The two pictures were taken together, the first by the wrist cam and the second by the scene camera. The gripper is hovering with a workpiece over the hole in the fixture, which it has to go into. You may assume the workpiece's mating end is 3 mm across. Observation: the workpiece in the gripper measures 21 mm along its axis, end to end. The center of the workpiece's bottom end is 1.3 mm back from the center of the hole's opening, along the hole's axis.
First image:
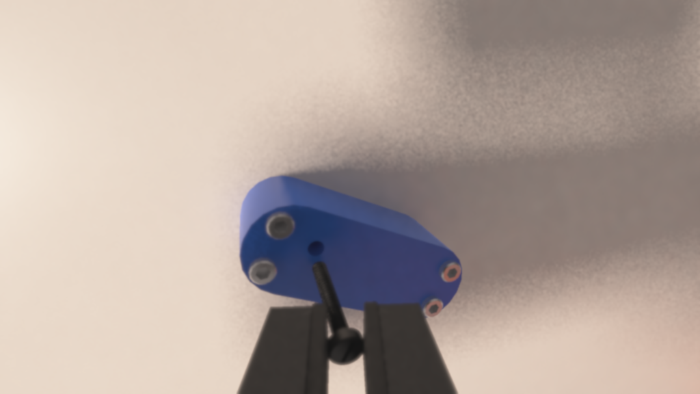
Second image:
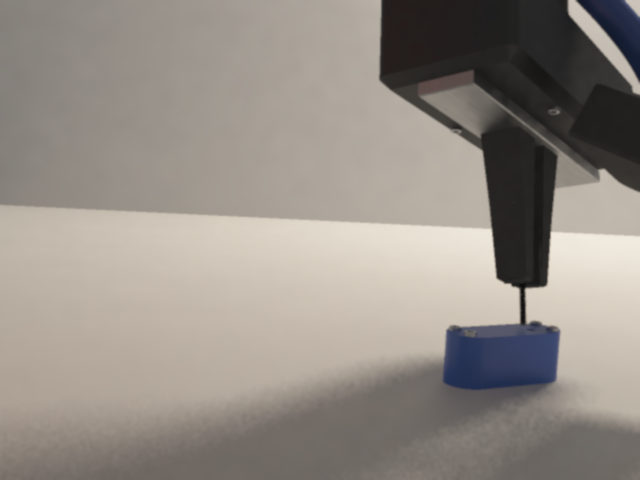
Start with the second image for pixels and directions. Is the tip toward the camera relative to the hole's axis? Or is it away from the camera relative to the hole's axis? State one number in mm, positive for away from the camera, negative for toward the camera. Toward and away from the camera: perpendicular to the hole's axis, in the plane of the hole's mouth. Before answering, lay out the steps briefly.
The second image: tip at [523, 325], hole at [530, 329]
The first image: tip at [319, 266], hole at [316, 248]
Let g be the gap along the axis, d the offset away from the second image's camera, and s the offset to the right in the second image
s ≈ -3.2 mm
In the second image it looks 1.5 mm out along the axis: 0.98 g + 0.19 d = 1.5
In the first image it looks -0.9 mm across the axis (right is positive): -0.99 d - 0.12 s = -0.9
Solving: g = 1.3 mm, d = 1.3 mm
Answer: 1.3

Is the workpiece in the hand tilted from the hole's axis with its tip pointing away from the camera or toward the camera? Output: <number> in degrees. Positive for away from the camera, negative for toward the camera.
-3
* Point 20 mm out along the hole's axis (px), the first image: [342, 310]
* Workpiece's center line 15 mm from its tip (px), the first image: [337, 321]
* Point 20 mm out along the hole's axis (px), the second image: [534, 281]
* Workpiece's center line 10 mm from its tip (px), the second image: [522, 300]
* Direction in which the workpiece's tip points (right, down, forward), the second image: [0.03, 1.00, 0.03]
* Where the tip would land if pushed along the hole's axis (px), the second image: [522, 328]
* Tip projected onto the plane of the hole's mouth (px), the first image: [317, 263]
